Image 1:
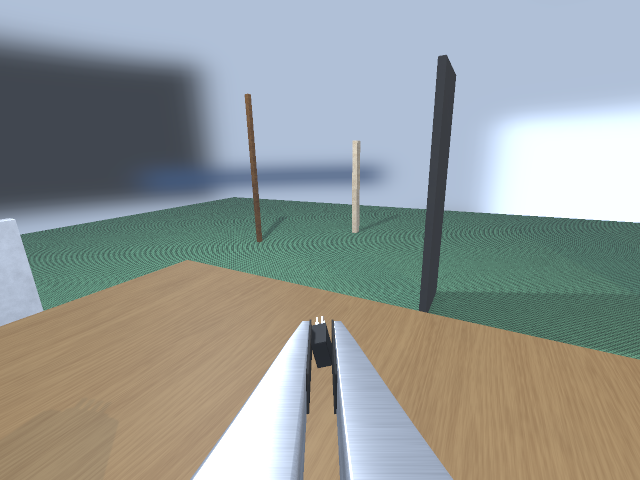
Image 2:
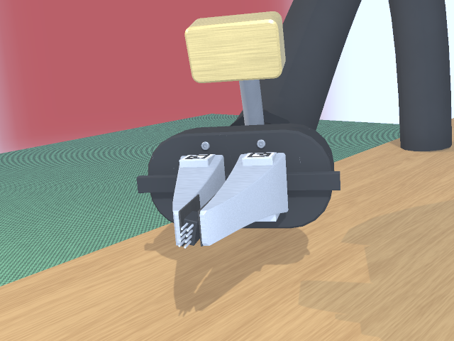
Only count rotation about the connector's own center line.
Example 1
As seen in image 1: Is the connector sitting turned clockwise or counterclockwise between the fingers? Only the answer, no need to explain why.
Counterclockwise
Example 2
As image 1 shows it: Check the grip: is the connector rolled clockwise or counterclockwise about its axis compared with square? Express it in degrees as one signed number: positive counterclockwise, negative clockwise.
14
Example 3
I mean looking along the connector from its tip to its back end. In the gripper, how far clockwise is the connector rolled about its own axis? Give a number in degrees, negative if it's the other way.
14
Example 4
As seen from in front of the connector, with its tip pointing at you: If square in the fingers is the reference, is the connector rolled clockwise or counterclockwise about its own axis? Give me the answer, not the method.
Clockwise
